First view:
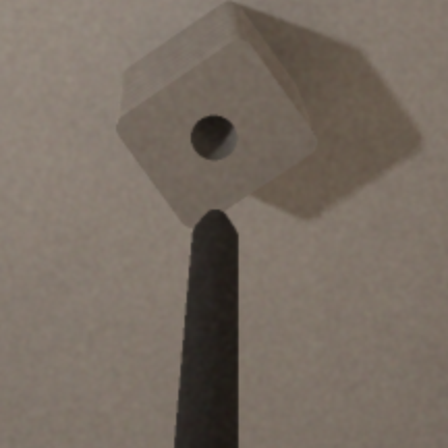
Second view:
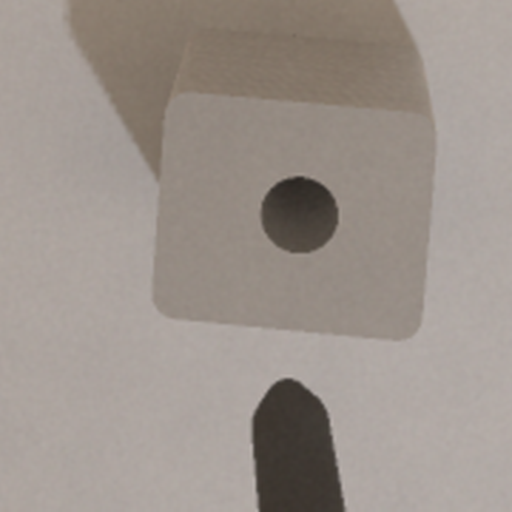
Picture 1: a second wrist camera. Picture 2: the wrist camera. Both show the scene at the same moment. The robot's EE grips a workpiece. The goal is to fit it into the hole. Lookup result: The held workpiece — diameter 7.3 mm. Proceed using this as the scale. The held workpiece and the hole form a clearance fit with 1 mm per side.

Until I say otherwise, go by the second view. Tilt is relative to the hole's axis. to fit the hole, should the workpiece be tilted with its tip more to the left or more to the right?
right
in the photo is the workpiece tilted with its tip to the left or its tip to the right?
left
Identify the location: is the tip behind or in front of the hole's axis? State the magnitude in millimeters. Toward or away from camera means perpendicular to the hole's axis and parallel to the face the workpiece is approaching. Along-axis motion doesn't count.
behind, 3.0 mm
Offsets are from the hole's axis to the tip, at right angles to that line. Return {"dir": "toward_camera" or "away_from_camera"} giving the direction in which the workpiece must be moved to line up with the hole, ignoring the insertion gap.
{"dir": "toward_camera"}
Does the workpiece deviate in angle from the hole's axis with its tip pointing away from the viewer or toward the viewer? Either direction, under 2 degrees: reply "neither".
neither
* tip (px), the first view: (216, 220)
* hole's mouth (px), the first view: (214, 137)
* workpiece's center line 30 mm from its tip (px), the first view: (209, 369)
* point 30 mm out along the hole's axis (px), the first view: (224, 223)
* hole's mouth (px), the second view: (299, 215)
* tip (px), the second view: (286, 398)
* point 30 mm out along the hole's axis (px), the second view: (291, 348)
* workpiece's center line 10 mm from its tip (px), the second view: (295, 462)
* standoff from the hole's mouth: 33.6 mm
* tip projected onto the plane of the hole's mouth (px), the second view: (296, 239)
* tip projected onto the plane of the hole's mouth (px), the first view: (205, 125)
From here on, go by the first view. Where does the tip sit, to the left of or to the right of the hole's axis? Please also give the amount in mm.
left, 1.4 mm
